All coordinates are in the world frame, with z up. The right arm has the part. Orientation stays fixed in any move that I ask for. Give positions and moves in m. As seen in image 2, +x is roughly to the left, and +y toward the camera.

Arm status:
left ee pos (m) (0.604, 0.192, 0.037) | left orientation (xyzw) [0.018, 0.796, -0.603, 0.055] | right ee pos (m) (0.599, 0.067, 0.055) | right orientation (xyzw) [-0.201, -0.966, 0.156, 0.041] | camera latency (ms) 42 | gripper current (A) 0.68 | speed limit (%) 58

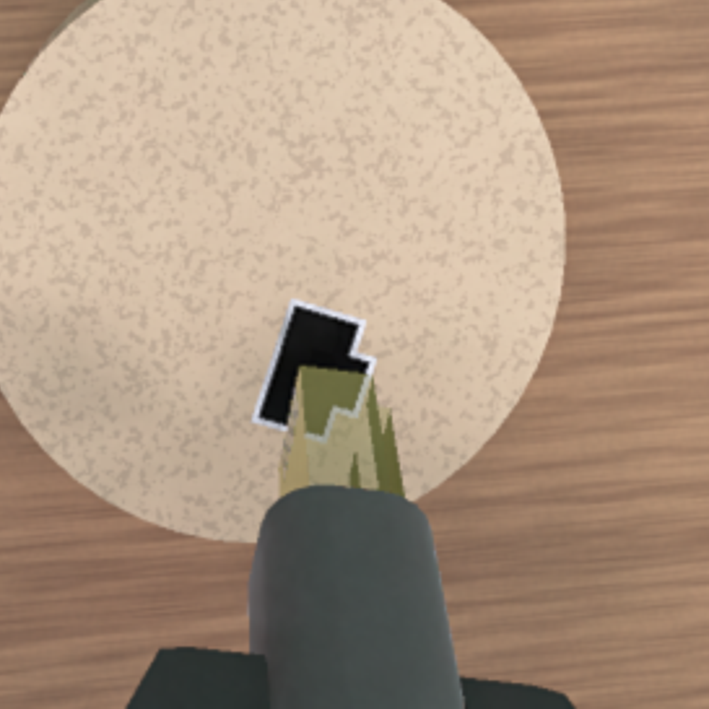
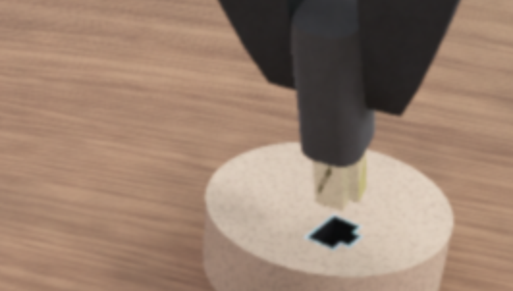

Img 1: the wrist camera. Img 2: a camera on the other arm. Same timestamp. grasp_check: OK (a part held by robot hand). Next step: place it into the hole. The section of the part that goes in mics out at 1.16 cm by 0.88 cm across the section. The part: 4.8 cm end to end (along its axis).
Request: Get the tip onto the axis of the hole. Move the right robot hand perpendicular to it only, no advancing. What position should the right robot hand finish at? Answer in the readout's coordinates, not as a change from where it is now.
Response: (0.599, 0.067, 0.055)
